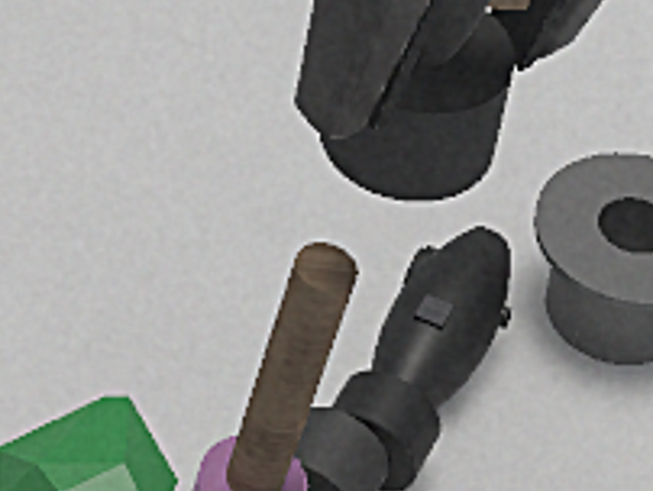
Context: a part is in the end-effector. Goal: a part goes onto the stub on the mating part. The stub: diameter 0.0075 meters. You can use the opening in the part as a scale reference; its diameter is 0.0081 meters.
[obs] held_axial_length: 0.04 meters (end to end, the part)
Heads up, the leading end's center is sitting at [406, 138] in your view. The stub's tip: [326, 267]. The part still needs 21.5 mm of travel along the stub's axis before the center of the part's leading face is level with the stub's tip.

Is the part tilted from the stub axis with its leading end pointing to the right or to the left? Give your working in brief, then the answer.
Leading end at [406, 138]
10 mm back along its center line: [419, 72]
If it were straight, that would be at [430, 73]
The difference has a component of 10.2 px to the left
At about 9.47 px/mm, that's 10.2 / 9.47 = 1.1 mm
Its rear end leans asin(1.1 / 10) = 6° that way, so its leading end points to the right
Final answer: right
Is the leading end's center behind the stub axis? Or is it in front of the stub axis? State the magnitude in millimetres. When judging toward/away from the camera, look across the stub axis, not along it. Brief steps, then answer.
Leading end at [406, 138], stub at [326, 267]
Gap along the axis ≈ 21.5 mm
Pushed straight on, it lands at [360, 266]
Its miss has a component of 12.2 px away from the viewer
Scale that way ≈ 6.37 px/mm
Offset = 12.2 / 6.37 = 1.9 mm
Final answer: behind, 1.9 mm
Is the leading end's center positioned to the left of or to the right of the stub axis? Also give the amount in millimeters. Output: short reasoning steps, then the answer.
Leading end at [406, 138], stub at [326, 267]
Gap along the axis ≈ 21.5 mm
Pushed straight on, it lands at [360, 266]
Its miss has a component of 32.4 px to the right
Scale that way ≈ 8.72 px/mm
Offset = 32.4 / 8.72 = 3.7 mm
Final answer: right, 3.7 mm
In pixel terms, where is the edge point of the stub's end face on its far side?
[334, 244]
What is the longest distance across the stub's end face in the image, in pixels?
65 px
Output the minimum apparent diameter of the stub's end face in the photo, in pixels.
48 px
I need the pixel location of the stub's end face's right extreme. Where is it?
[357, 278]
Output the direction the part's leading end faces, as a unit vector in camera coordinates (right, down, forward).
[-0.09, 0.76, 0.65]
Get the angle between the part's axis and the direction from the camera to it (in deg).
45 deg
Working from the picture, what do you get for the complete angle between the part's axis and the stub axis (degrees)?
7 deg
